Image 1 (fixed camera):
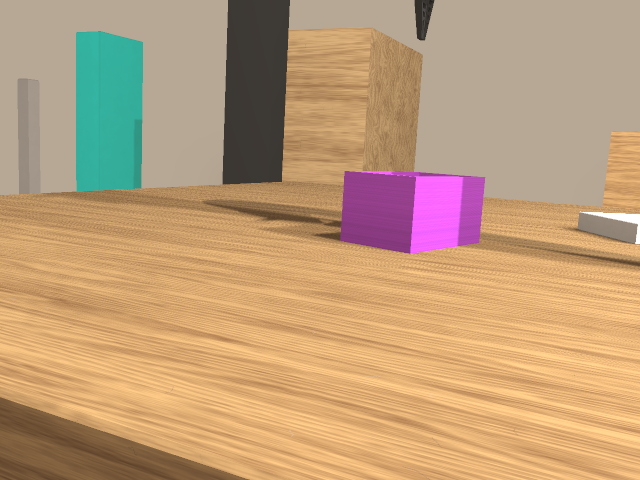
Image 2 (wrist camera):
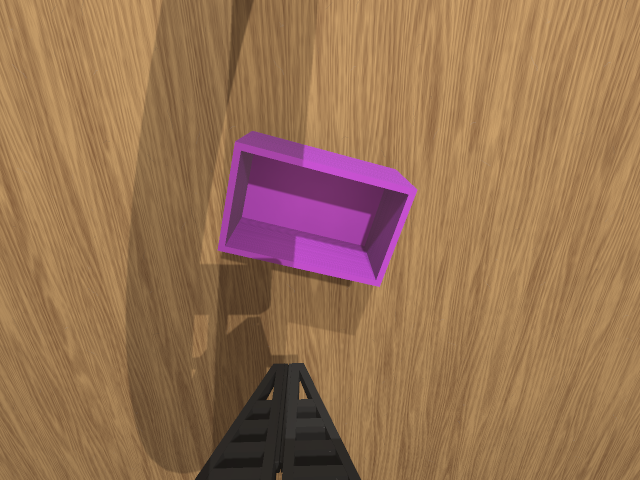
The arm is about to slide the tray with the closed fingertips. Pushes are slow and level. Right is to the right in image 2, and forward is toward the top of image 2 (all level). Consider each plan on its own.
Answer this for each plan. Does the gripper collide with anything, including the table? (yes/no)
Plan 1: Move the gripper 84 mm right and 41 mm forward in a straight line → no
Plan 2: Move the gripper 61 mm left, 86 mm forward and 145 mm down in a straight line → no
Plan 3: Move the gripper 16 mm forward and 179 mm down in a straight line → yes
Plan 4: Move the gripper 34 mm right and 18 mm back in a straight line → no
